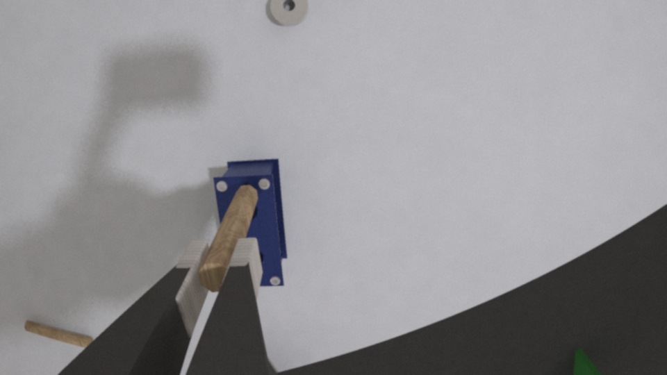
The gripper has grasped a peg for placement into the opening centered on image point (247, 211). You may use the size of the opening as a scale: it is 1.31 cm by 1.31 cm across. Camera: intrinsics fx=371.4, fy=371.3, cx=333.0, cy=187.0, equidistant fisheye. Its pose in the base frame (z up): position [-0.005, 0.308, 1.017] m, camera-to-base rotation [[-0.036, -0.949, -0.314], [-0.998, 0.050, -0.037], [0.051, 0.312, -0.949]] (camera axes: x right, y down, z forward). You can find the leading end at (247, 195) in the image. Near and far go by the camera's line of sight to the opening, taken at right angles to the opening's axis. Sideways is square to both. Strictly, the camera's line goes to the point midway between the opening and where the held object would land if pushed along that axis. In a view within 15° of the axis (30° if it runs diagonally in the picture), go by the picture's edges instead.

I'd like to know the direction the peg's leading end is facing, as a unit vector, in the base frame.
[0.00, 0.03, -1.00]
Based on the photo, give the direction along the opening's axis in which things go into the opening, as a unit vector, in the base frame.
[0.00, 0.00, -1.00]
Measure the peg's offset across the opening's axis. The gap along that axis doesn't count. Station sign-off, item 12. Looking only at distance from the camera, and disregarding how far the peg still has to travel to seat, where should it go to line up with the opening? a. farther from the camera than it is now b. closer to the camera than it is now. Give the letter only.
a
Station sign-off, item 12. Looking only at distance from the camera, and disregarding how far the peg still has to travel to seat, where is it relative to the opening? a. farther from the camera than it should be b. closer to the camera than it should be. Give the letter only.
b
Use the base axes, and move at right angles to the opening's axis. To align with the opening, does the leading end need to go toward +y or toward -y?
+y
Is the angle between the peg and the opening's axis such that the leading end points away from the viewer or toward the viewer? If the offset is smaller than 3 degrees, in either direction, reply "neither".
neither
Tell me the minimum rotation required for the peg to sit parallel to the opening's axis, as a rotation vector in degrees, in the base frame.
[-2, 0, 0]
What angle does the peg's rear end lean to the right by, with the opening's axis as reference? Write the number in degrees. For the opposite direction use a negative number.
2
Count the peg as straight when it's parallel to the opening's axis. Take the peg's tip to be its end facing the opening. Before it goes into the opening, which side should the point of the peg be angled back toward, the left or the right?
It should be angled back toward the right.
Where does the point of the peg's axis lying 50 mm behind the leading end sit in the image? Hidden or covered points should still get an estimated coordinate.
(233, 229)
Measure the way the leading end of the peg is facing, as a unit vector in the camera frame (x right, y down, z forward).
[-0.08, -0.31, 0.95]
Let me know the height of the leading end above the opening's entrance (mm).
9 mm
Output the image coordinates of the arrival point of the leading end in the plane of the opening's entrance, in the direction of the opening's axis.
(249, 190)
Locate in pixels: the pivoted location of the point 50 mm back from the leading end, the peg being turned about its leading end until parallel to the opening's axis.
(230, 229)
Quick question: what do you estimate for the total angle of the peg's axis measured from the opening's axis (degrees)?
2 degrees
